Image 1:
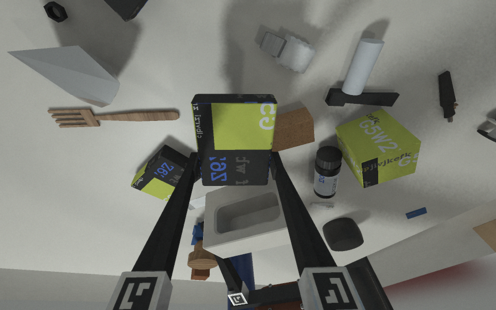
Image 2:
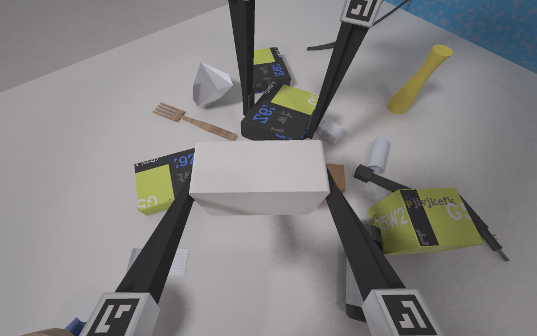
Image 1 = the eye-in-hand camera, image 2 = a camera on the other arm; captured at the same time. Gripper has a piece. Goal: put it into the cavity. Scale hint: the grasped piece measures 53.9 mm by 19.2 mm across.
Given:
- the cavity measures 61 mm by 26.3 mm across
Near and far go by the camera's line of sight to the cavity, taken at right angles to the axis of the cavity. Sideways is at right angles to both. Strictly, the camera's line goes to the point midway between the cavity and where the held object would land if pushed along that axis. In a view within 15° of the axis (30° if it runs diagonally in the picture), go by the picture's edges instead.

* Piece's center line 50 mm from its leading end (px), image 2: (288, 106)
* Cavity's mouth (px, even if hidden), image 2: (264, 157)

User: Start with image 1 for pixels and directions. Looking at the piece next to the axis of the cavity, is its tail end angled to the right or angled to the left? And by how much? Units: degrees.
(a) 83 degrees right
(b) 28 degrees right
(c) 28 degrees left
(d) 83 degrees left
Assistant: b

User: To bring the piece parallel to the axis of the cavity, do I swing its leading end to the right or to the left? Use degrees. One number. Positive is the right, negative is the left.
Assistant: 28
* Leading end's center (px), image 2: (268, 138)
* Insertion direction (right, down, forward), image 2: [0.01, 0.91, -0.41]
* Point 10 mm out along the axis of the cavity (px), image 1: (240, 206)
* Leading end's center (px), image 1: (235, 178)
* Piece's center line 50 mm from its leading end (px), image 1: (234, 124)
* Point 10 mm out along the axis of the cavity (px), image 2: (264, 145)

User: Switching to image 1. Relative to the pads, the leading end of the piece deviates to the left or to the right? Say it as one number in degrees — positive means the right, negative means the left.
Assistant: 0
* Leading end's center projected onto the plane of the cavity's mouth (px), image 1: (247, 193)
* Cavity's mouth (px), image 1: (245, 211)
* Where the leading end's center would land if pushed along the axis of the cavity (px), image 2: (269, 167)
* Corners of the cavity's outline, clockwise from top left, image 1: (215, 207), (274, 189), (281, 216), (215, 234)

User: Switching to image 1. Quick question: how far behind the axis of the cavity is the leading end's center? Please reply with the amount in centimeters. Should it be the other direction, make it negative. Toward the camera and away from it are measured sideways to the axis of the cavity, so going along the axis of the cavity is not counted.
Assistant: 1.30

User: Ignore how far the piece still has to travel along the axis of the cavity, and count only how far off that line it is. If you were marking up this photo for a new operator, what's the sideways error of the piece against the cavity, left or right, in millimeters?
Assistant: Right, 13.0 mm

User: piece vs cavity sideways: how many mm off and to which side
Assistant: 13.0 mm, right
